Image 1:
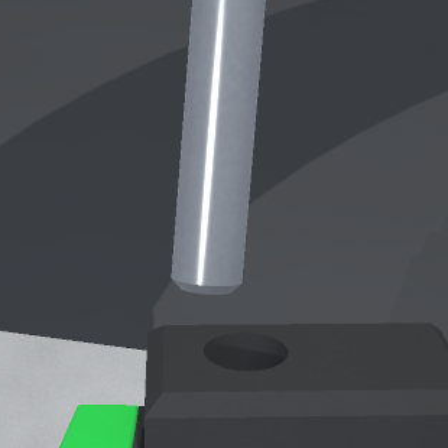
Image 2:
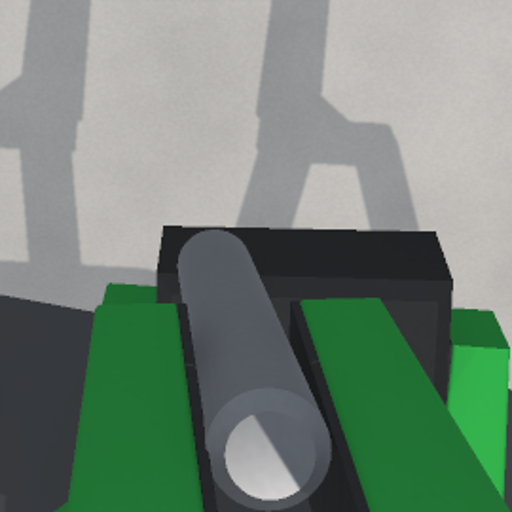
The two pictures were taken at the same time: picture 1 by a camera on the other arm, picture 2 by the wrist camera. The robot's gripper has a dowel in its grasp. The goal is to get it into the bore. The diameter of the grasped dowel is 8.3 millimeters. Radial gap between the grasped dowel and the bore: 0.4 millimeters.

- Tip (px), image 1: (205, 290)
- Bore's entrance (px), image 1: (245, 351)
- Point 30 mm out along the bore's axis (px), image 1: (253, 72)
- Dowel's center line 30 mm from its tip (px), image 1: (226, 31)
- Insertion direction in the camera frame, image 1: [-0.01, 0.94, 0.34]
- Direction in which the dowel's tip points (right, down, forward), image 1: [-0.08, 0.99, 0.11]
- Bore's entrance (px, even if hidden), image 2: (246, 348)
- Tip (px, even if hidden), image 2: (213, 263)
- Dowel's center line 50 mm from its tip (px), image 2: (253, 397)
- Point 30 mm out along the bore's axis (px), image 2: (247, 500)
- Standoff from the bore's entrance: 2.1 mm
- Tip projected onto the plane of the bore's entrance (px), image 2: (214, 256)
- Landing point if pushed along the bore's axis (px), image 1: (205, 306)

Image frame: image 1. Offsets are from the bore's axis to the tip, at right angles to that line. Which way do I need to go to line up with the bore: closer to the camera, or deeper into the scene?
Closer to the camera.

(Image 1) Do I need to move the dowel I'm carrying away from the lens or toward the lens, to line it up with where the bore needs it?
I need to move it toward the lens.

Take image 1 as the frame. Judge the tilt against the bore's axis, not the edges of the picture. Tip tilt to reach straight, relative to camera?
14° away from the camera.
